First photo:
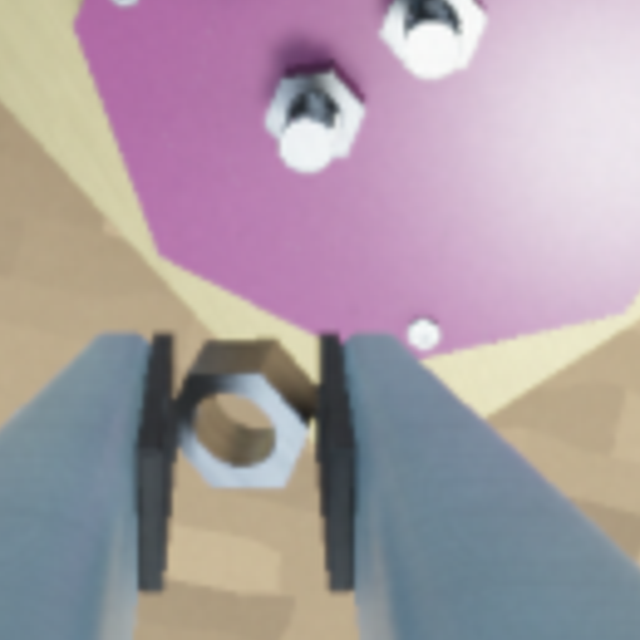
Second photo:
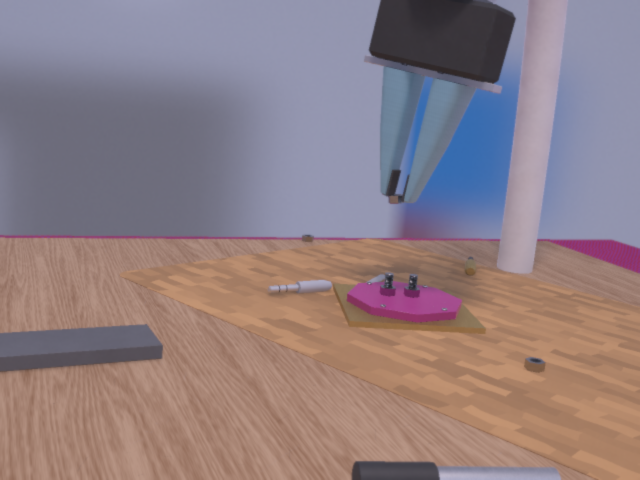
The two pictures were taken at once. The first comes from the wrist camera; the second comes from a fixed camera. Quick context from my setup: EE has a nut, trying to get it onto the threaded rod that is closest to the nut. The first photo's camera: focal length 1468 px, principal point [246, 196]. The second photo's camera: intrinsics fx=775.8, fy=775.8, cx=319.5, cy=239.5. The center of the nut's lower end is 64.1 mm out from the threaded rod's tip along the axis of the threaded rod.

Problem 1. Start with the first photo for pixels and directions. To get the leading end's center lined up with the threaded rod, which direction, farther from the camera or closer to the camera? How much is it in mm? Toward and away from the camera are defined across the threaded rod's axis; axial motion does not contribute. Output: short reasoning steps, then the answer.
The first photo: leading end at [254, 393], threaded rod at [306, 146]
The second photo: leading end at [396, 202], threaded rod at [389, 273]
Let g be the gap along the axis, d the offset away from the first photo's camera, and s the offset to the right in the first photo
s ≈ 1.5 mm
In the first photo it looks 25.1 mm out along the axis: 0.35 g + 0.94 d - 0.01 s = 25.1
In the second photo it looks 61.6 mm out along the axis: 0.97 g - 0.18 d - 0.16 s = 61.6
Solving: g = 64.3 mm, d = 2.8 mm
Answer: Closer, 2.8 mm
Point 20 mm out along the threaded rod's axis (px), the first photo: [291, 200]
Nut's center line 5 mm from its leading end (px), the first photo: [240, 420]
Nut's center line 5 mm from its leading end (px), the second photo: [396, 197]
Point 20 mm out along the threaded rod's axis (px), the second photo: [391, 251]
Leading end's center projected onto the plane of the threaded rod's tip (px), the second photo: [388, 274]
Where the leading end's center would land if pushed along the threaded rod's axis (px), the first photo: [311, 165]
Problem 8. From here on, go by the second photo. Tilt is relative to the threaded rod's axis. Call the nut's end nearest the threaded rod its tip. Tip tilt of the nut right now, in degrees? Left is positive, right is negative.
-10°
